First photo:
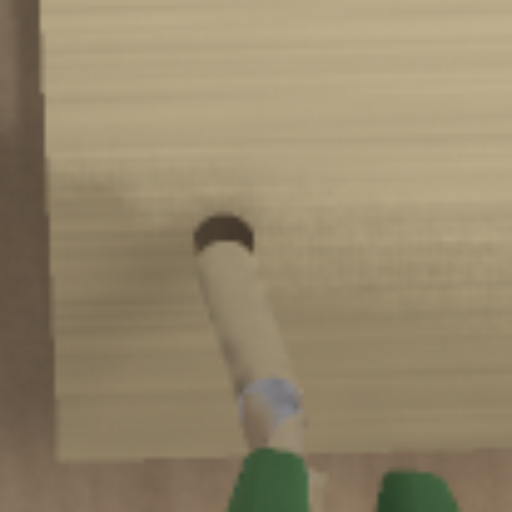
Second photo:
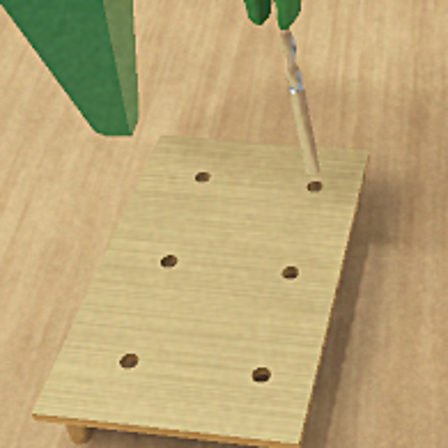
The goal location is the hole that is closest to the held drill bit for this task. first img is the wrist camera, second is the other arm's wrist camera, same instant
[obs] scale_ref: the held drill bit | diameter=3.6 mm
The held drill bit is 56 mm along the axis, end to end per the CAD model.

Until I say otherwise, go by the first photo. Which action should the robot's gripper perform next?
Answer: Swing the held drill bit's tail end 5.1 degrees left, pivoting on its leading end. Then push it straight in.
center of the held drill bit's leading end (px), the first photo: [224, 266]
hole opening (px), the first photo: [223, 243]
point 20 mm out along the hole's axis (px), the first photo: [226, 345]
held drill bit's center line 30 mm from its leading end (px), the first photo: [281, 442]
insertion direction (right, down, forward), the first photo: [-0.01, -0.20, 0.98]
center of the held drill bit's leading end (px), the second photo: [313, 171]
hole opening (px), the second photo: [315, 186]
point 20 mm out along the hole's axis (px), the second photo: [309, 123]
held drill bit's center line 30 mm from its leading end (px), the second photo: [292, 70]
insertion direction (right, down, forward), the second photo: [0.02, 0.76, 0.65]
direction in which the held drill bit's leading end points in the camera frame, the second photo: [0.11, 0.78, 0.62]
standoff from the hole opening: 5.2 mm
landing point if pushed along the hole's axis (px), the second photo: [314, 186]
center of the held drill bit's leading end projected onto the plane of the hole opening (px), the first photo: [223, 242]
